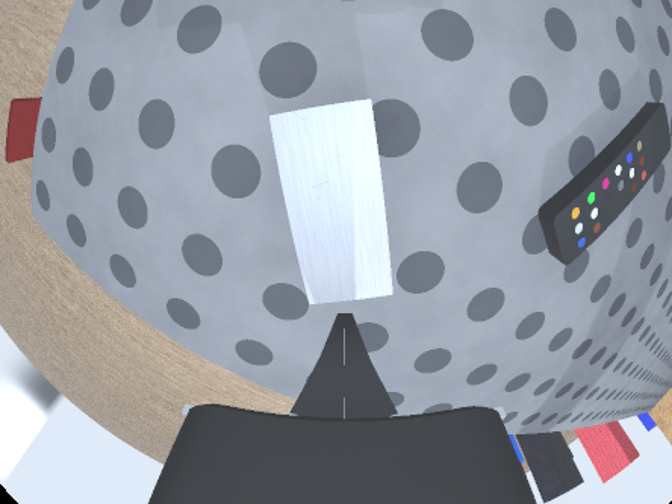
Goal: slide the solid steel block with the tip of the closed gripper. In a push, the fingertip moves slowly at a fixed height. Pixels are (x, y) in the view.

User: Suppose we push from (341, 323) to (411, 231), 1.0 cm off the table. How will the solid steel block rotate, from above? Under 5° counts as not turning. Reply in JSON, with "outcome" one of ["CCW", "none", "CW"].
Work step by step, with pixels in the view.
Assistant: In the view, it goes mostly up.
The center of mass is at (337, 206).
The push's line passes right of the center of mass.
Pushing up, right of the center of mass, turns it counterclockwise.
Answer: {"outcome": "CCW"}
